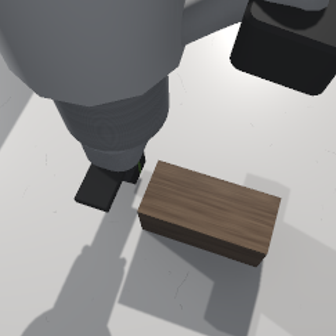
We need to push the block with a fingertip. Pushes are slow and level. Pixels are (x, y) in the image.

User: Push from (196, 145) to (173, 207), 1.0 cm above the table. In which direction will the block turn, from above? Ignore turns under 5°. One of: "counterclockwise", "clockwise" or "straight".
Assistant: counterclockwise

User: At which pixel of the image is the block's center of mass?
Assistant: (208, 214)

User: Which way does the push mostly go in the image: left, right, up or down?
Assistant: down
